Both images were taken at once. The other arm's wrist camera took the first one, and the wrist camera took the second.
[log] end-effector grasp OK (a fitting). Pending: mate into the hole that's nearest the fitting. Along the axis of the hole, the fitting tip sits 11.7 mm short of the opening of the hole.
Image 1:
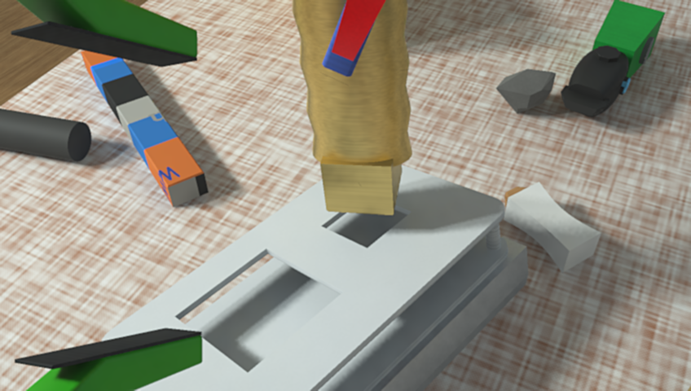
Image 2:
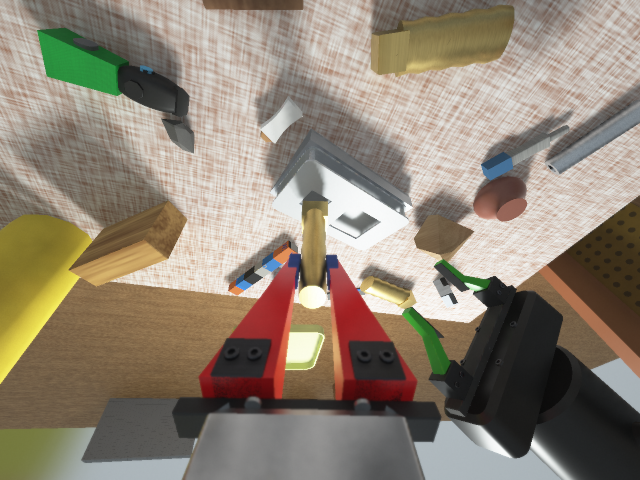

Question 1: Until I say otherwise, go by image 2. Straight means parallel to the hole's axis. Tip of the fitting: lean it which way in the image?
Right
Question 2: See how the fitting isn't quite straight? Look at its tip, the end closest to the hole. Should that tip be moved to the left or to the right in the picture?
Right
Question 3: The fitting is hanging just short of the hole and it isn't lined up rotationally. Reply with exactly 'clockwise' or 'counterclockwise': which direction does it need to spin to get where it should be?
clockwise
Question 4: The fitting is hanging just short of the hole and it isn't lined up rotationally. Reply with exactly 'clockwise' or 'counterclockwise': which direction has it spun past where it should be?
counterclockwise
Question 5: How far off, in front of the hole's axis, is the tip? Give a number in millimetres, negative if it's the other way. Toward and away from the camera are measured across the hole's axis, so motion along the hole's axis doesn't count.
2
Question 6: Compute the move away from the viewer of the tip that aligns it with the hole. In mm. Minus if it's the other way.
2
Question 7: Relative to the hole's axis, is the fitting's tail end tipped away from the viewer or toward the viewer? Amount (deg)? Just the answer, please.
Toward, 7.1°
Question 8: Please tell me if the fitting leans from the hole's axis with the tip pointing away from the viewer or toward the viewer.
Away
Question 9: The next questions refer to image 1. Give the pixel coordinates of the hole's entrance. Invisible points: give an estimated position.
(366, 218)
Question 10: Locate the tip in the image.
(365, 193)
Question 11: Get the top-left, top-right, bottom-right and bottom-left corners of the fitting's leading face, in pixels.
(340, 172), (400, 175), (392, 215), (328, 211)
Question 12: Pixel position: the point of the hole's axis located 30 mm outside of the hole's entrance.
(349, 147)
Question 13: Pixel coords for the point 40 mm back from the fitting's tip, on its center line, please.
(356, 91)
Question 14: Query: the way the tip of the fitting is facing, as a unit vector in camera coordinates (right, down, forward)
[0.09, 0.78, 0.63]
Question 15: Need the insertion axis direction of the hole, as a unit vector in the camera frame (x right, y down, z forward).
[0.19, 0.80, 0.56]
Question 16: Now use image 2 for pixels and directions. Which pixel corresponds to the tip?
(315, 210)
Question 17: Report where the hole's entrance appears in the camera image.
(315, 202)
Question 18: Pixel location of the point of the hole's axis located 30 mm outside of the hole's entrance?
(312, 226)
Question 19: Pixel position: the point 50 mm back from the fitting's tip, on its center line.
(313, 251)
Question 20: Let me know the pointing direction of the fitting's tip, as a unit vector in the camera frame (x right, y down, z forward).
[0.01, -0.73, 0.68]
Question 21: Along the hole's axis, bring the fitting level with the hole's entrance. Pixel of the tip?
(315, 201)
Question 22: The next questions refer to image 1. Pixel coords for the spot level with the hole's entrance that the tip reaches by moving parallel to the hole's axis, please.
(371, 219)
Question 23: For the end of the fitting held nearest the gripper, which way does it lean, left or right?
right
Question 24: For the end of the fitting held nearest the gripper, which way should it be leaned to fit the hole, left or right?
left
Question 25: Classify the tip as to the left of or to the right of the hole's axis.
Right
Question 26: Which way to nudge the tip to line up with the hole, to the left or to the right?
Left
